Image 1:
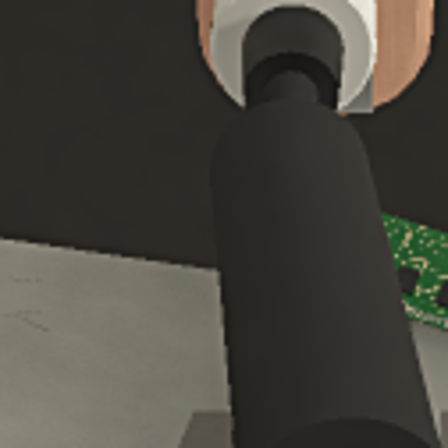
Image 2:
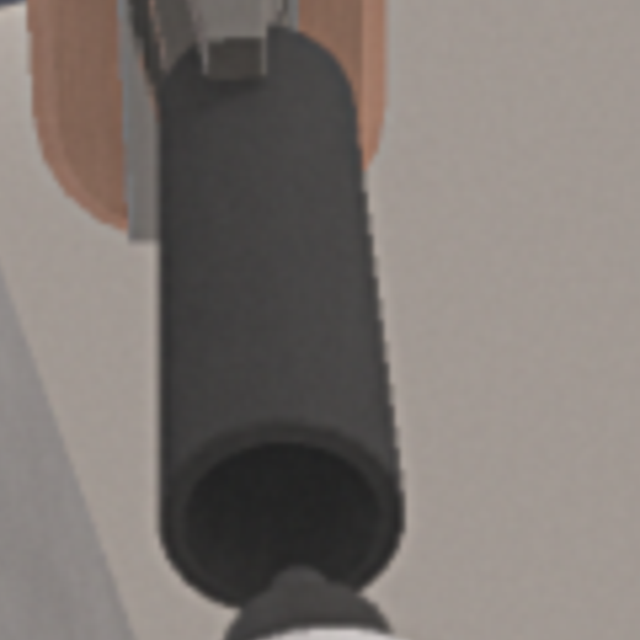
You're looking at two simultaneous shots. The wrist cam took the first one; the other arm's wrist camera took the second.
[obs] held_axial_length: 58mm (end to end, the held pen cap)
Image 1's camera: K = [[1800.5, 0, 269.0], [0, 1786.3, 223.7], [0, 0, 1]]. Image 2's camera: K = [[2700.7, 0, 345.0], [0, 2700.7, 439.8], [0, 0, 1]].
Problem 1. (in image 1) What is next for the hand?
Swing the held pen cap's tail end 6 degrees left and 2 degrees away from the camera, pivoting on its leading end. Then push it straight on.
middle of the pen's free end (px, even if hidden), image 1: [289, 126]
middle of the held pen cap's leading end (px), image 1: [288, 168]
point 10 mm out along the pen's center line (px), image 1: [287, 171]
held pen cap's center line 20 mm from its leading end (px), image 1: [304, 263]
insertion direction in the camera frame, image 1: [0.03, -0.53, 0.85]
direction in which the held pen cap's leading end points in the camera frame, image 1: [-0.07, -0.49, 0.87]
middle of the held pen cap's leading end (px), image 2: [282, 522]
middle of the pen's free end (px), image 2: [298, 590]
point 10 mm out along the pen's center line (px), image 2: [287, 511]
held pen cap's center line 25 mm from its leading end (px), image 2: [269, 322]
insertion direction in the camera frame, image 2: [0.09, 0.49, -0.86]
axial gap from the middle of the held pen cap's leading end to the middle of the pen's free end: 8.5 mm
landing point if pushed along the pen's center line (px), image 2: [291, 590]
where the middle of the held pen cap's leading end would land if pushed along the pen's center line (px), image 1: [289, 130]
